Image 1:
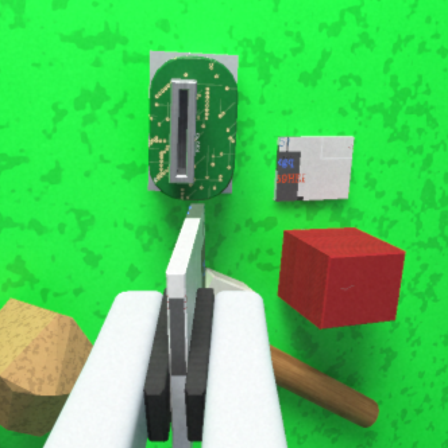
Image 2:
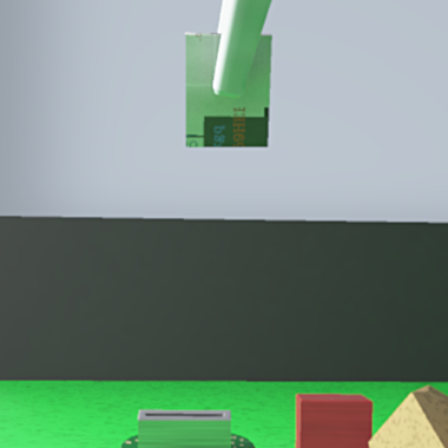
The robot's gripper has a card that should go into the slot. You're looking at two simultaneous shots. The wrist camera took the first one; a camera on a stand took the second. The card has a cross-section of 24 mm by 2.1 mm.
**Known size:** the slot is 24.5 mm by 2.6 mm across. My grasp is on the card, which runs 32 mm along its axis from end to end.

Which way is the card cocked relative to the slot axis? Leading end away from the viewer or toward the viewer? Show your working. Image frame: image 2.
If it were straight, the card would be seen about 81° from end-on
It's seen about 75° from end-on
Its rear end leans 81 - 75 = 6° toward the viewer, so its leading end points away from the viewer
=> Away
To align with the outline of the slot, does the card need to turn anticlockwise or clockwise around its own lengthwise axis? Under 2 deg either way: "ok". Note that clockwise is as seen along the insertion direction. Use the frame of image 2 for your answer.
Clockwise
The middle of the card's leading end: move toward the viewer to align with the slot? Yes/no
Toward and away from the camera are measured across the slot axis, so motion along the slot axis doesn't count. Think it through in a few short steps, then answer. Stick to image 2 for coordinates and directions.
Leading end at [226, 146], slot at [184, 414]
Gap along the axis ≈ 84.0 mm
Pushed straight in, it lands at [223, 410]
Its miss has a component of 3.9 px away from the viewer
Scale that way ≈ 1.3 px/mm
Offset = 3.9 / 1.3 = 3.0 mm
=> Yes
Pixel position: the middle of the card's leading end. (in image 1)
[199, 275]
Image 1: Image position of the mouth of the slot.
[182, 133]
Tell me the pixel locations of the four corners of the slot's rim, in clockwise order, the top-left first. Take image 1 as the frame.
[179, 89], [188, 90], [185, 175], [176, 175]
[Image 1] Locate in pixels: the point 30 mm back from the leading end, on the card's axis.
[180, 363]
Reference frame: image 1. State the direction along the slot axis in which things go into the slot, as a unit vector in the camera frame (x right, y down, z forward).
[-0.10, -0.26, 0.96]
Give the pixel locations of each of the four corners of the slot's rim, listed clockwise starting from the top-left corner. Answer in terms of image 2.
[146, 412], [223, 412], [223, 416], [145, 415]
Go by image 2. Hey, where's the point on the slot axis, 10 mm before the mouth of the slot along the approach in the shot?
[184, 385]
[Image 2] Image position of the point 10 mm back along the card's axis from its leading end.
[227, 112]
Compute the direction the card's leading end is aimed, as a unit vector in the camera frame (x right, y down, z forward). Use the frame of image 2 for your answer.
[-0.02, 0.91, 0.41]
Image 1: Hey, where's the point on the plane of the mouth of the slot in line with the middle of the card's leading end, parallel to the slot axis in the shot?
[192, 176]
